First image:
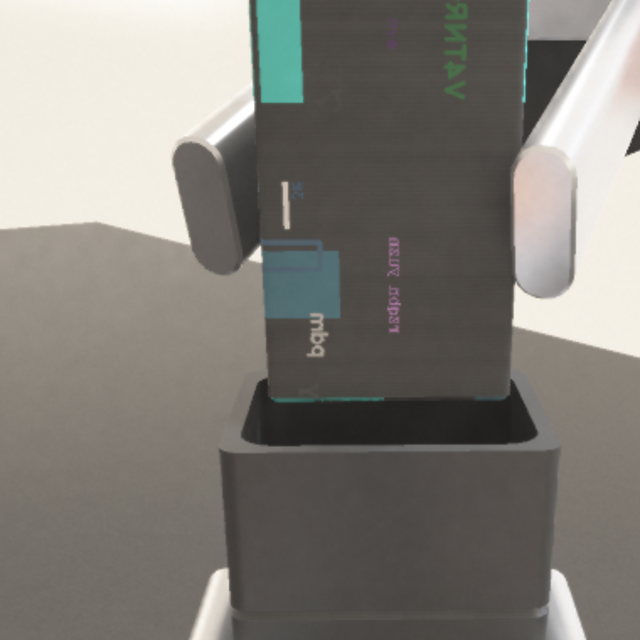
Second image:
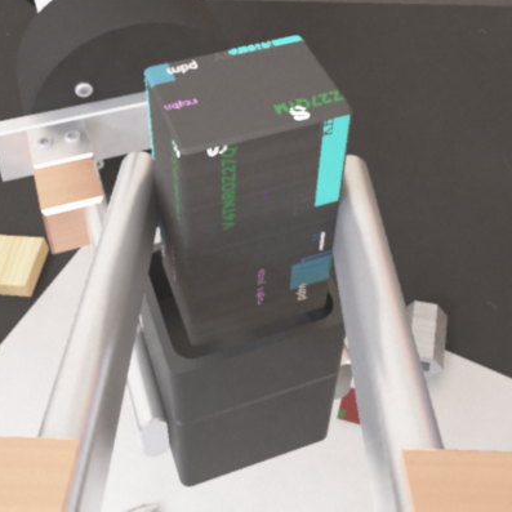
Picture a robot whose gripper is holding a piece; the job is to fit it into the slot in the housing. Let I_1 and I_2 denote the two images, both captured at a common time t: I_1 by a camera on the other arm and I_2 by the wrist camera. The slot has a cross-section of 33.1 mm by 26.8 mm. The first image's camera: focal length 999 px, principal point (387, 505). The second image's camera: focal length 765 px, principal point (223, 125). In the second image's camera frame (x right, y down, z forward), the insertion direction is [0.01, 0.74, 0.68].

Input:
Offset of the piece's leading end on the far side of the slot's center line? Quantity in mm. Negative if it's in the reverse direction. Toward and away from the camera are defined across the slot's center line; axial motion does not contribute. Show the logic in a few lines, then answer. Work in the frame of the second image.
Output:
The second image: leading end at (242, 284), slot at (237, 283)
The first image: leading end at (387, 375), slot at (387, 405)
Let g be the gap along the axis, d the offset away from the second image's camera, and s the offset to the right in the second image
s ≈ 0.9 mm
In the second image it looks -0.3 mm out along the axis: 0.58 g + 0.81 d = -0.3
In the first image it looks 3.7 mm out along the axis: 0.95 g - 0.3 d + 0.1 s = 3.7
Solving: g = 3.0 mm, d = -2.5 mm
Answer: -2.5
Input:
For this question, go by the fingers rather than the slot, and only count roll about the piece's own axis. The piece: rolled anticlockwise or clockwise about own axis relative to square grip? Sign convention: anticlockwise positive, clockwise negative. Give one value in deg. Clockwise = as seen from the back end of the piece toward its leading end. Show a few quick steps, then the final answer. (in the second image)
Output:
Across its leading end, its midline runs from (179, 302) to (302, 267)
Square in the fingers, that would run from (176, 283) to (307, 286)
So it's rolled about 21° anticlockwise
Answer: 21
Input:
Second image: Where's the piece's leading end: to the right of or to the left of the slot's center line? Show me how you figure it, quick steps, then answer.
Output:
Leading end at (242, 284), slot at (237, 283)
Gap along the axis ≈ 3.0 mm
Pushed straight in, it lands at (241, 293)
Its miss has a component of 4.5 px to the right
Scale that way ≈ 4.97 px/mm
Offset = 4.5 / 4.97 = 0.9 mm
Answer: right
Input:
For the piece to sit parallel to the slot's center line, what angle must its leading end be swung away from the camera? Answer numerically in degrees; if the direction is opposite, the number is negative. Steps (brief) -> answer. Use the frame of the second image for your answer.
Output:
If it were straight, the piece would be seen about 36° from end-on
It's seen about 36° from end-on
Its back end leans 36 - 36 = 0°
Answer: 0
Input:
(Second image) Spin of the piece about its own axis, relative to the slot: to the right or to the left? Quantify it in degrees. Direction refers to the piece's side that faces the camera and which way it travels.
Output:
0°
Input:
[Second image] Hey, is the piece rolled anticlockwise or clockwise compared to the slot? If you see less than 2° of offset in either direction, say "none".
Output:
none
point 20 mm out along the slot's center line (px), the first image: (387, 235)
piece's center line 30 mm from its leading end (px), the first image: (387, 109)
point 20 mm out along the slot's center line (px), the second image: (238, 218)
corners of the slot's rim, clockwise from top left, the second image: (141, 254), (287, 214), (340, 313), (178, 364)
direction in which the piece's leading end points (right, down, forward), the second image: [0.01, 0.74, 0.67]
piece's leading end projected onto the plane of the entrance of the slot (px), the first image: (387, 399)
